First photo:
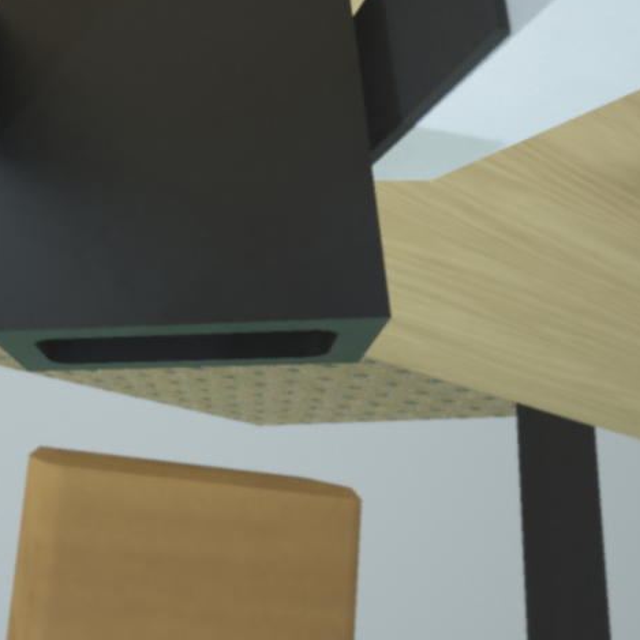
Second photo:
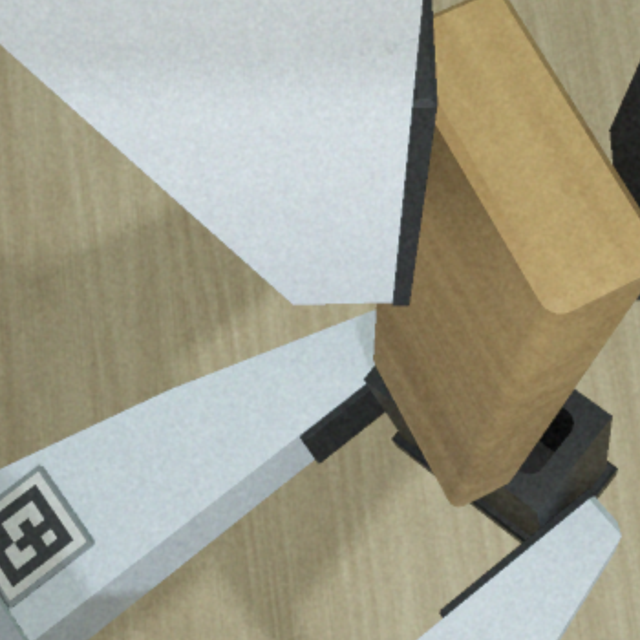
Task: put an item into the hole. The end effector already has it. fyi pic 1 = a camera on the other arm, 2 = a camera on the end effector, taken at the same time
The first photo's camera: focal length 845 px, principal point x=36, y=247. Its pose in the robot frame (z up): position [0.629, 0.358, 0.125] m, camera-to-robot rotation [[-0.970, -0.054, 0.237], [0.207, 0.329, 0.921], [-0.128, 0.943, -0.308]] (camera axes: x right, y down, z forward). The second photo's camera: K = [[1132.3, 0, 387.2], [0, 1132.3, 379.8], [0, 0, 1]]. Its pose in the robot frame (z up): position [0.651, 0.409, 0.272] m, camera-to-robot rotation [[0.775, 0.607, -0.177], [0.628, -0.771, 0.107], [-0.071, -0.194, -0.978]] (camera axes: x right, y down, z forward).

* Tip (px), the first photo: x=191, y=466
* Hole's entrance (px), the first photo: x=182, y=348
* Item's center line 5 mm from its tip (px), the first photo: x=185, y=533
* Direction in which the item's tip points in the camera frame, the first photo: [0.12, -0.98, 0.18]
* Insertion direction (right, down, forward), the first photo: [0.01, -0.94, 0.33]
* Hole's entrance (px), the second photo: x=485, y=397
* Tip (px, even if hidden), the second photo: x=441, y=416
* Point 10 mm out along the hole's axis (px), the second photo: x=479, y=378
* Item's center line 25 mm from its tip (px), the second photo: x=458, y=363
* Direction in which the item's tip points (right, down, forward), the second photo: [-0.03, 0.28, 0.96]
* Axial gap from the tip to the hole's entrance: 11 mm
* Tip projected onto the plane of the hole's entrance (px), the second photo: x=450, y=434
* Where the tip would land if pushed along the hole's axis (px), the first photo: x=185, y=328

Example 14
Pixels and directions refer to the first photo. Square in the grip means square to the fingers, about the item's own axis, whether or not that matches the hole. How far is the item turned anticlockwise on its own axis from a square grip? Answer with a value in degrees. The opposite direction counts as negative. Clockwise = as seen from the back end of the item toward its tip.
25

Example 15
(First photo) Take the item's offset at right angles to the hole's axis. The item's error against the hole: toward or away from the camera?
Toward

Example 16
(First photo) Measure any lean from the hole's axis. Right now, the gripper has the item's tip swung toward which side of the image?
Right

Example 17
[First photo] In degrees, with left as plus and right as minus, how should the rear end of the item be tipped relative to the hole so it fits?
-8°

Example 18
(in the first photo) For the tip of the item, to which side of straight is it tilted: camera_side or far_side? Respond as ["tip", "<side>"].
["tip", "camera_side"]

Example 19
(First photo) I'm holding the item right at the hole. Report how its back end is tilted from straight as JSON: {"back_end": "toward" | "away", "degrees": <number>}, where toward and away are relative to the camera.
{"back_end": "away", "degrees": 8}

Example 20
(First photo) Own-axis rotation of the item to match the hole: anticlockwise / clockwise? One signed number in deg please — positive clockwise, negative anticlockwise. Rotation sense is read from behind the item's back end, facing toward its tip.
-23

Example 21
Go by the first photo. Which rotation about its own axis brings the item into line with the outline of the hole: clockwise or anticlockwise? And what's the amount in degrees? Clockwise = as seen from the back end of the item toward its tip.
23° anticlockwise

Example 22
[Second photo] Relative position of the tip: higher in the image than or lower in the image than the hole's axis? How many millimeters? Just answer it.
5 mm lower

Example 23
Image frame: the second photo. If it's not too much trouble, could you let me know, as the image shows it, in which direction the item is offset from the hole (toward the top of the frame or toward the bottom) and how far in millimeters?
Toward the bottom of the frame, 5 mm
